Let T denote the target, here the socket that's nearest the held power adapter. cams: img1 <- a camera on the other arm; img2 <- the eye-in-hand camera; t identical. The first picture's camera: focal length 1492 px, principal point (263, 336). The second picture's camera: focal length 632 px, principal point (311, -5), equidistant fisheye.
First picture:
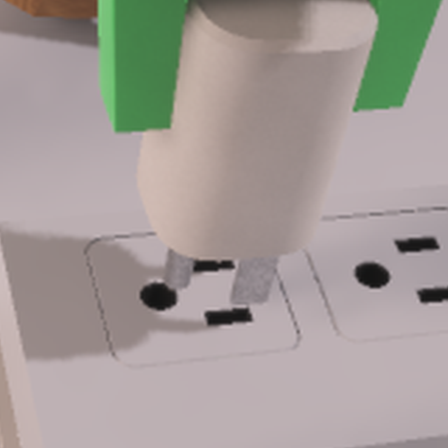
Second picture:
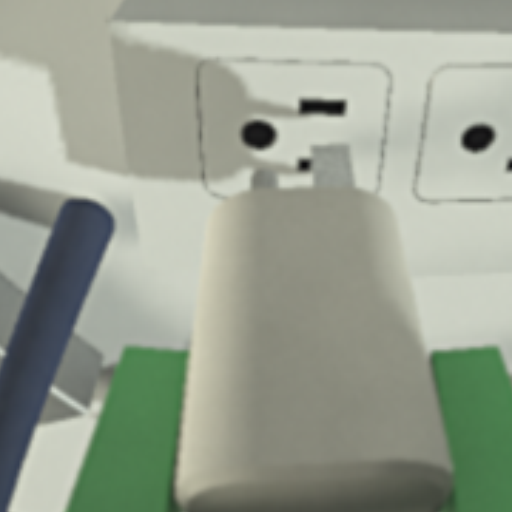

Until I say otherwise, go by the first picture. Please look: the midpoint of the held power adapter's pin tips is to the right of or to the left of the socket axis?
Right
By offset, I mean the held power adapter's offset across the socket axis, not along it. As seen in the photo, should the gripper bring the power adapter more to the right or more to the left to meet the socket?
It should bring it more to the left.
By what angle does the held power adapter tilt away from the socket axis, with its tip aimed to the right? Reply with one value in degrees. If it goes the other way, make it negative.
-2
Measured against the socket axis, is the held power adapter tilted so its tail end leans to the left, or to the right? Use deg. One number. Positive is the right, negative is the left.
2
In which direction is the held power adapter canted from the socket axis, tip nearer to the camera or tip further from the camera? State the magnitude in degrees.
Nearer, 1°
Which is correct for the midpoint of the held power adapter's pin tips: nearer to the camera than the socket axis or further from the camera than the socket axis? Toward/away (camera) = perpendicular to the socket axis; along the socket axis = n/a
Nearer
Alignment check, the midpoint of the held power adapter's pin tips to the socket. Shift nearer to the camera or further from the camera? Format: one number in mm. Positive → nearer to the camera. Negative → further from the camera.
-3
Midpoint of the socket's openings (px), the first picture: (191, 292)
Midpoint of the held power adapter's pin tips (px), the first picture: (209, 278)
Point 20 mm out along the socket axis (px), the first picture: (204, 211)
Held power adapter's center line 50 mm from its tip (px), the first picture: (262, 44)
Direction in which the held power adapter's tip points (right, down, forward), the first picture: [-0.18, 0.66, 0.73]
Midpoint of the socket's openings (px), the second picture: (292, 136)
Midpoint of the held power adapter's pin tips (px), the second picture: (299, 176)
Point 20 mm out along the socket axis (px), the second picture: (288, 211)
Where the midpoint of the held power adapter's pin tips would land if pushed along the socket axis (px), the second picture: (299, 152)
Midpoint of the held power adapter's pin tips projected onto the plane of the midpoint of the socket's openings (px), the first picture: (204, 306)
